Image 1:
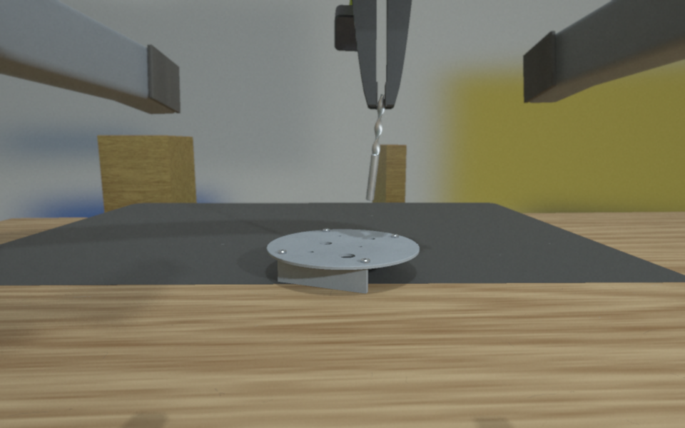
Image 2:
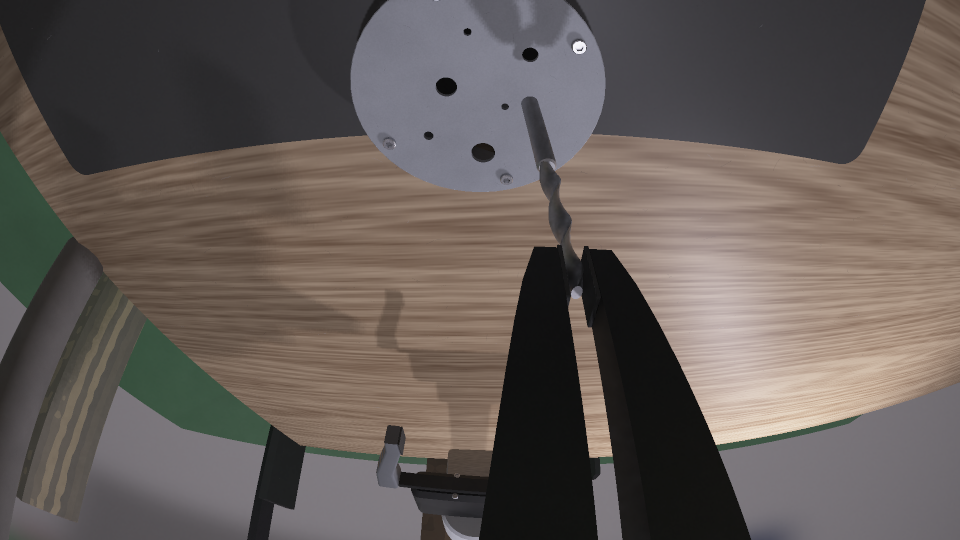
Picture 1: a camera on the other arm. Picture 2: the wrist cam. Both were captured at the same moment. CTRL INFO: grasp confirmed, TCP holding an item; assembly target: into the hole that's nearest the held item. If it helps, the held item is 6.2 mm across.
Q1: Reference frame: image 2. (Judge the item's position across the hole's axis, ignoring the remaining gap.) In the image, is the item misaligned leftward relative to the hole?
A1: Yes

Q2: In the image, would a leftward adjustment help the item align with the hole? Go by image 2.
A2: No

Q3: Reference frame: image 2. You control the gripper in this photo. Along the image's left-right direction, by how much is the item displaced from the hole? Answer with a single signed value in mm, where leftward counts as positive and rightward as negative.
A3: +3 mm

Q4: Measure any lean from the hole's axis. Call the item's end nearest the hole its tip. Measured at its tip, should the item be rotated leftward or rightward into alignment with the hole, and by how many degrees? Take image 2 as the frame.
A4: Rightward, 4.8°

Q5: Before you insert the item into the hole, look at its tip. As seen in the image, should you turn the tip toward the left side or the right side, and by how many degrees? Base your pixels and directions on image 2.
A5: The right side, 4.8 degrees

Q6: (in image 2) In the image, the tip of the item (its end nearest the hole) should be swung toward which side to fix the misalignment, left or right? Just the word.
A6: right

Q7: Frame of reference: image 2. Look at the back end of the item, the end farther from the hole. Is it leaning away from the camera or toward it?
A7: Away

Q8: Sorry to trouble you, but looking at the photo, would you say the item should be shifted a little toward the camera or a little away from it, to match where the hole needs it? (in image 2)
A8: toward
